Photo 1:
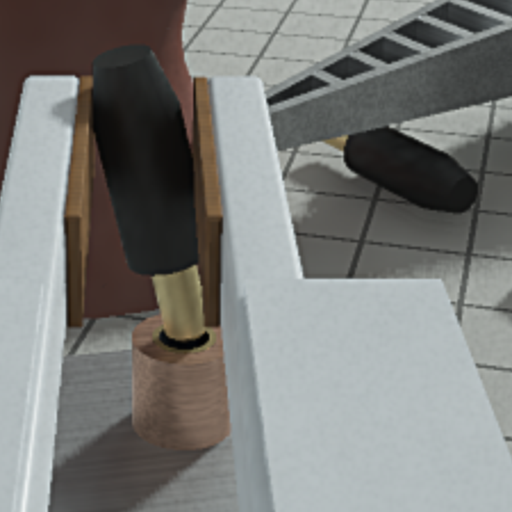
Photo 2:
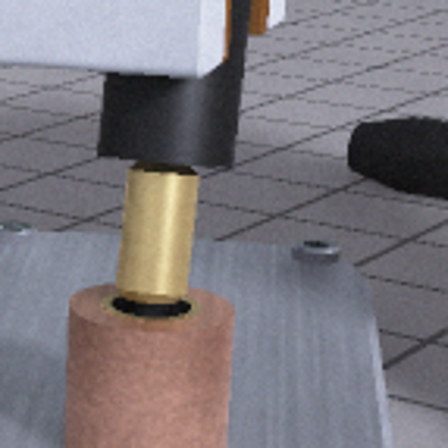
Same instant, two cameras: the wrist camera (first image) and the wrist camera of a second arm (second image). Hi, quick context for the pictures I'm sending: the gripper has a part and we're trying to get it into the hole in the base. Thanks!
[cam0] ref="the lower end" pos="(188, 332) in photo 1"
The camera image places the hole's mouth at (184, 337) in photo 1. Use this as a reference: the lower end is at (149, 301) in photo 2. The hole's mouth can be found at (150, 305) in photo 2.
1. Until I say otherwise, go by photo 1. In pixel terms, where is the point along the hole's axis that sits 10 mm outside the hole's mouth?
(185, 263)
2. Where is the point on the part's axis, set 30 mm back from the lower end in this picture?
(134, 108)
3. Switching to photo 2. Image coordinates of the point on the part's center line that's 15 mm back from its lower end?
(169, 111)
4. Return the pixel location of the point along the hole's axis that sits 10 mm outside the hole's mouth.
(156, 183)
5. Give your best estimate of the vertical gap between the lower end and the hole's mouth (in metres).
0.001 m
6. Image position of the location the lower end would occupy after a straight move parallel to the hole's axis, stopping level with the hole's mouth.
(149, 307)
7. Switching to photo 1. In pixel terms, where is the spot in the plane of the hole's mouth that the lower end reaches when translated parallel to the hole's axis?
(188, 336)
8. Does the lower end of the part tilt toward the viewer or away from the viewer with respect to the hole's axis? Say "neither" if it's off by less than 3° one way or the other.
neither
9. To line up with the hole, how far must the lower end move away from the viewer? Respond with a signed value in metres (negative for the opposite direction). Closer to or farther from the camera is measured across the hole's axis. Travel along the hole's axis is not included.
0.000
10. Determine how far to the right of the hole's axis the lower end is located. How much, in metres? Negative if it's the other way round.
0.001
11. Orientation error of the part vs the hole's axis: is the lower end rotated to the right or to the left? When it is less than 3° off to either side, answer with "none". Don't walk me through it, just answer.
right
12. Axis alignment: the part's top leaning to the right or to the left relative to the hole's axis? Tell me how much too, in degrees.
left, 13°
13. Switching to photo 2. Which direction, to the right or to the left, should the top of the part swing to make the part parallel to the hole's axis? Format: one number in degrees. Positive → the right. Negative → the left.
-3
